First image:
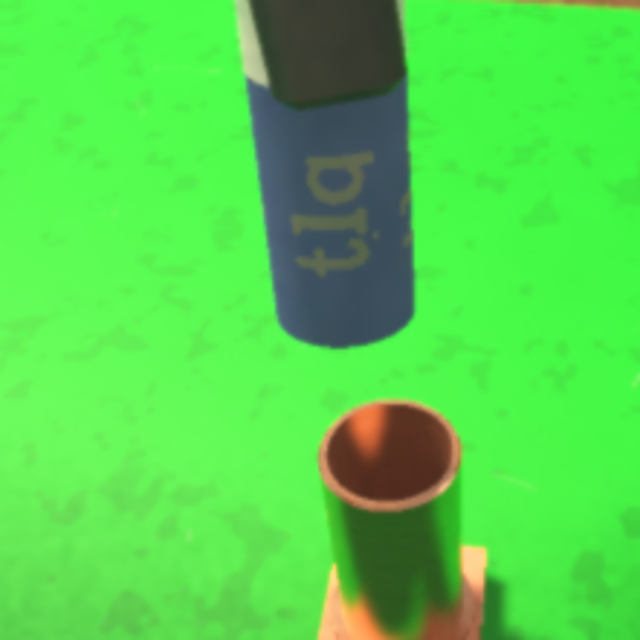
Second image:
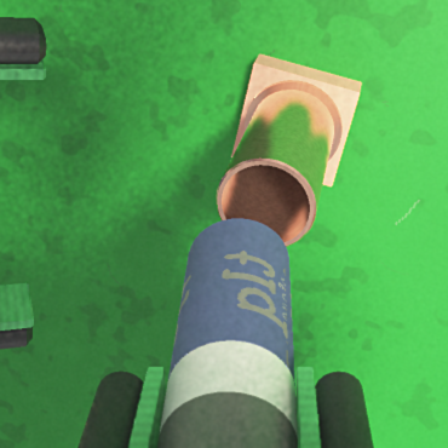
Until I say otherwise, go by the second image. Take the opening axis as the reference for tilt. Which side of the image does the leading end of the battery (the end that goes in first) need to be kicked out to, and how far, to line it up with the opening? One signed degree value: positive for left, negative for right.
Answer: -10°
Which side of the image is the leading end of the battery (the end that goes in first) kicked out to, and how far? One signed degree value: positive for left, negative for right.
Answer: 10°
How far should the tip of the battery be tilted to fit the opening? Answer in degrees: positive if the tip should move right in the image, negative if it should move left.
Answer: +10°
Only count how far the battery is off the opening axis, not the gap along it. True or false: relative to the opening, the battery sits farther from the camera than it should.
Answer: False
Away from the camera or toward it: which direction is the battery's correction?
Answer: Away from the camera.
